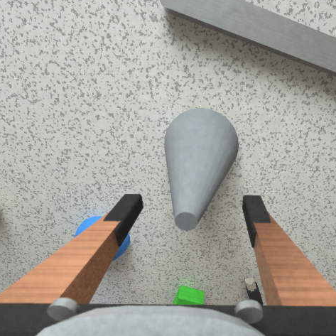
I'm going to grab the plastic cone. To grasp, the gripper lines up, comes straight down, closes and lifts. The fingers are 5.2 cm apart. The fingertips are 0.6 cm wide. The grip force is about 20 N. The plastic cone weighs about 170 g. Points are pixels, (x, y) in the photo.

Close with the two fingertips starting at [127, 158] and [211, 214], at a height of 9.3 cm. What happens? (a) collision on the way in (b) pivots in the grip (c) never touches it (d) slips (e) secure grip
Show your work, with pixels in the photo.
Way in: clear.
The fingers overlap it by 2.0 cm from their tips.
Width at the pads: 2.0 cm
Once gripped, the pads press on it about 15° from head-on.
Weight: about 170 g
Center of mass: [199, 157], 0.2 cm horizontally from the middle of where it's gripped
The pads can hold that.
Answer: e
